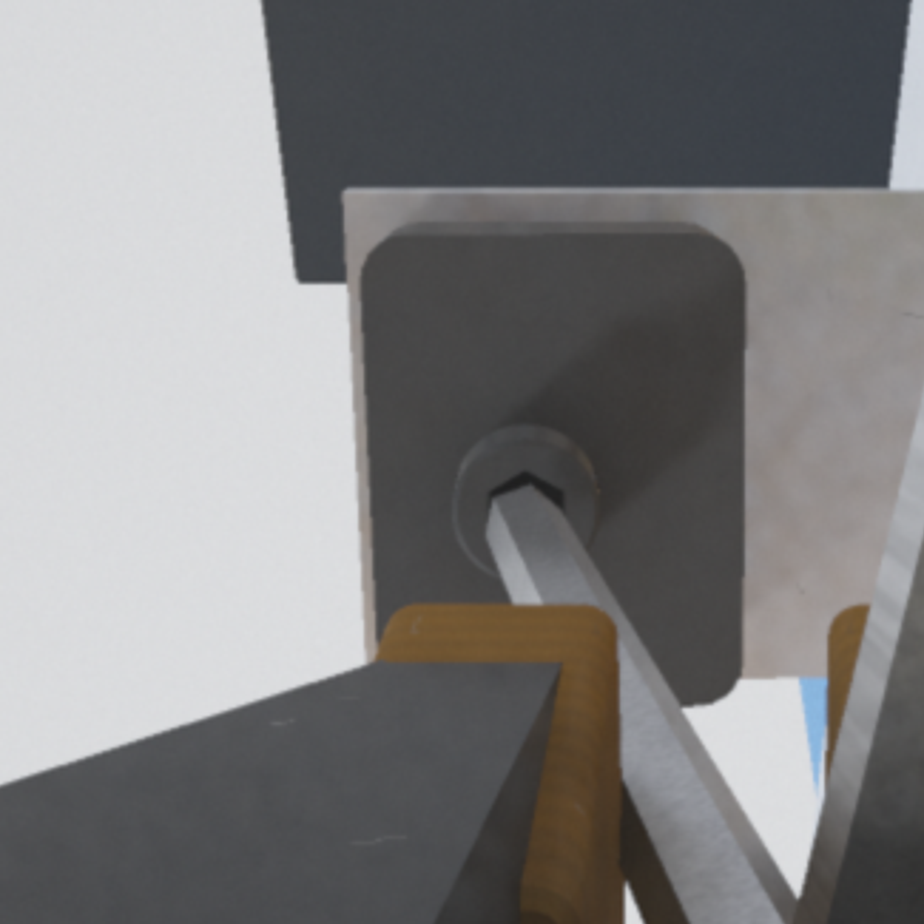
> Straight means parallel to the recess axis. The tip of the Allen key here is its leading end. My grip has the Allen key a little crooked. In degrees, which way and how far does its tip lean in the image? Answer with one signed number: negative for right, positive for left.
6°

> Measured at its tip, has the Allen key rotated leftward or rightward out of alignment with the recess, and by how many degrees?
Leftward, 6°

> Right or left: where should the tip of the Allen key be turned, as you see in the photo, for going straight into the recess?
right

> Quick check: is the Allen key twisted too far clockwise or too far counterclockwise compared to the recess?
clockwise

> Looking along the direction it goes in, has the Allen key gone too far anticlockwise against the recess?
No

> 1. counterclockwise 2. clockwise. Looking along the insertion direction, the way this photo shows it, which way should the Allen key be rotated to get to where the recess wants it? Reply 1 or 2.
1
